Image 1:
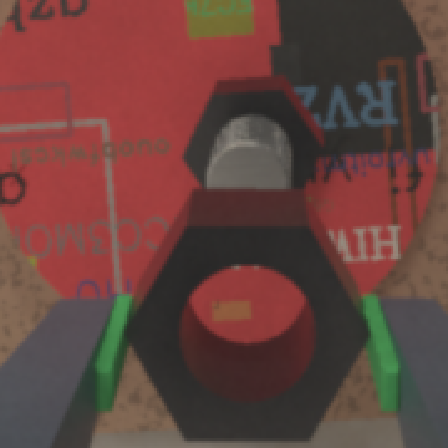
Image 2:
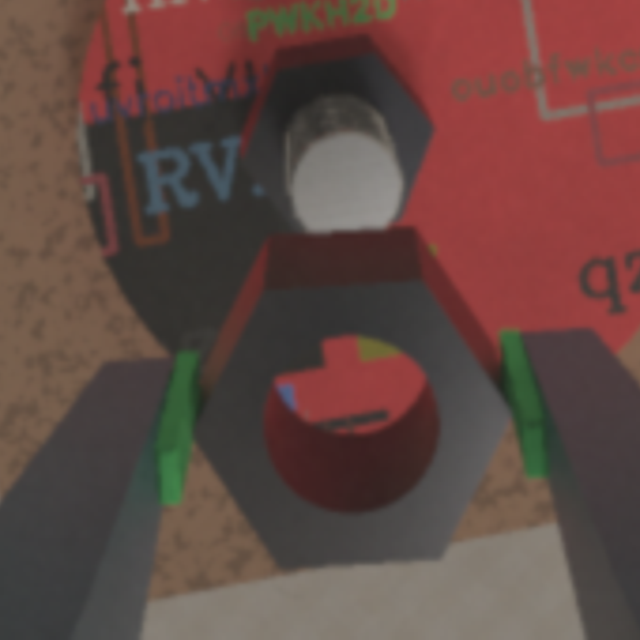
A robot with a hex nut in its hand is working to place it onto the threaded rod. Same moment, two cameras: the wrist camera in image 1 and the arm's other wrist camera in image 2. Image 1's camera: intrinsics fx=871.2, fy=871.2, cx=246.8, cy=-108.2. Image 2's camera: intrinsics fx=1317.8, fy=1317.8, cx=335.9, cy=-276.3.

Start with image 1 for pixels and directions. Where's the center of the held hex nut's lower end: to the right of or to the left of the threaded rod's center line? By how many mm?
2.1 mm right
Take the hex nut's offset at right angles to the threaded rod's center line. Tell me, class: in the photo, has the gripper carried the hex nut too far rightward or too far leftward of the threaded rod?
It has carried it too far rightward.
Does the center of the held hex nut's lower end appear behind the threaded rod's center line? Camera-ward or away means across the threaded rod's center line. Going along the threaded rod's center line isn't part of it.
no
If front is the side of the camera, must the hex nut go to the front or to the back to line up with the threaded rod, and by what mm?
To the back, 1.9 mm.
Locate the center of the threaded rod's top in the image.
[247, 184]
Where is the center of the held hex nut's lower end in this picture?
[247, 282]
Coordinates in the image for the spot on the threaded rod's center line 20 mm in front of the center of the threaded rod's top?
[241, 225]
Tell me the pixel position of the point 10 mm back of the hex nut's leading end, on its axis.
[247, 319]
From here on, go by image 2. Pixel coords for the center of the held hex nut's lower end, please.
[350, 354]
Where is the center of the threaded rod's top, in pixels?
[345, 189]
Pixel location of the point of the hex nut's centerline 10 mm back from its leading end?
[351, 405]
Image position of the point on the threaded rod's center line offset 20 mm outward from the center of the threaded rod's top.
[355, 246]
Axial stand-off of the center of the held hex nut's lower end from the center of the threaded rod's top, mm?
43.8 mm
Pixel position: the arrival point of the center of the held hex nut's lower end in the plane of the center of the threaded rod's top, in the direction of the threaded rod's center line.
[329, 202]
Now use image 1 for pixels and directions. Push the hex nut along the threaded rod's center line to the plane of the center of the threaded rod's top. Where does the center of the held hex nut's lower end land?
[260, 175]
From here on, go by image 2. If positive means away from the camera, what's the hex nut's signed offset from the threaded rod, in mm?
+1.4 mm
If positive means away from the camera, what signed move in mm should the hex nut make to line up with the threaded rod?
-1.4 mm
